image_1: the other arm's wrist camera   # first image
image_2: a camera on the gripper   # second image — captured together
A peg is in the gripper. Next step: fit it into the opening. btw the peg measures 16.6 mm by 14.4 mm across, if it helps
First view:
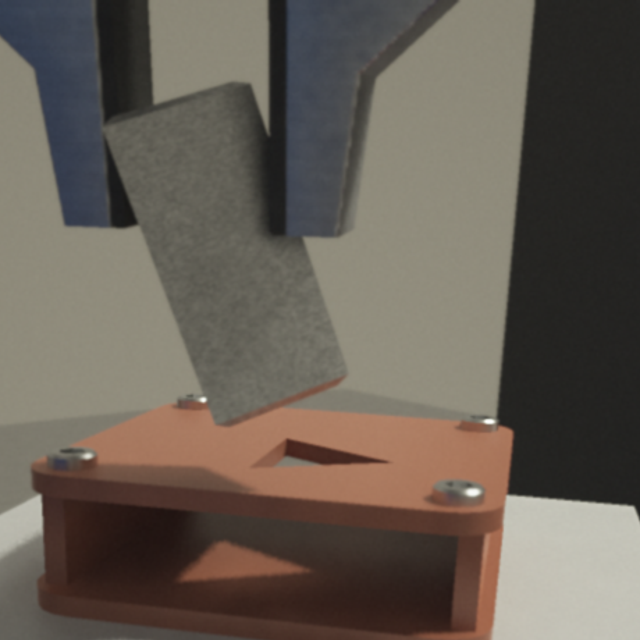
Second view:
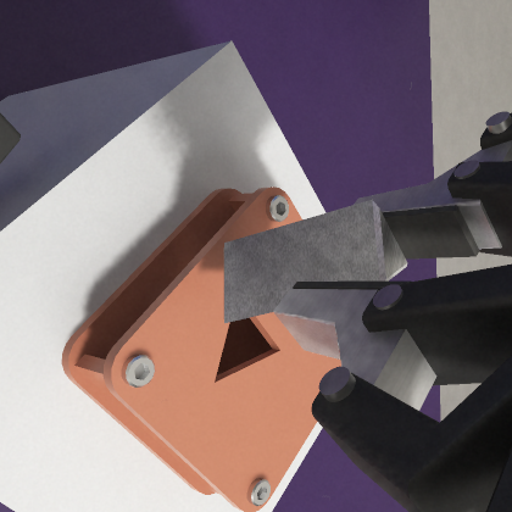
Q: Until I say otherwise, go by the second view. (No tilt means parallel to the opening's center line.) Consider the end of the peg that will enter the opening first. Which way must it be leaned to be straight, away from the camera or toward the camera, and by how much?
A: Away from the camera, 11.3°

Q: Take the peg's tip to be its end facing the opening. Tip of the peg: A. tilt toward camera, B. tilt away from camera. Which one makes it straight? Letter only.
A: B

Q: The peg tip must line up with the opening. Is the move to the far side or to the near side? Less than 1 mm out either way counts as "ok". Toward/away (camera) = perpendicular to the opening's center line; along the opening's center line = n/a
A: Far side

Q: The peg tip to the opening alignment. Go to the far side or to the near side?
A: Far side

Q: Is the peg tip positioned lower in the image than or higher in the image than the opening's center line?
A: Higher

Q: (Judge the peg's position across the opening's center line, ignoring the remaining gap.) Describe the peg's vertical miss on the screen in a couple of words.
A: Too far up
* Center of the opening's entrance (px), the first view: [310, 455]
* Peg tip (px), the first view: [275, 405]
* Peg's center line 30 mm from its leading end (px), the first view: [182, 147]
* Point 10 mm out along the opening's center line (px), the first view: [312, 382]
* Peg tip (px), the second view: [236, 289]
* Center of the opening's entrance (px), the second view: [245, 341]
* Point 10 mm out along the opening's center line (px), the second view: [276, 347]
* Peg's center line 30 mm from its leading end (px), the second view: [370, 255]
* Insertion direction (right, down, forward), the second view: [-0.81, -0.07, 0.58]
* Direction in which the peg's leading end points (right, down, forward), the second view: [-0.91, 0.21, 0.36]
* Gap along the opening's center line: 9.6 mm
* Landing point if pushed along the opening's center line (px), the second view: [205, 286]
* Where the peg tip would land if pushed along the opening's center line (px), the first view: [273, 484]
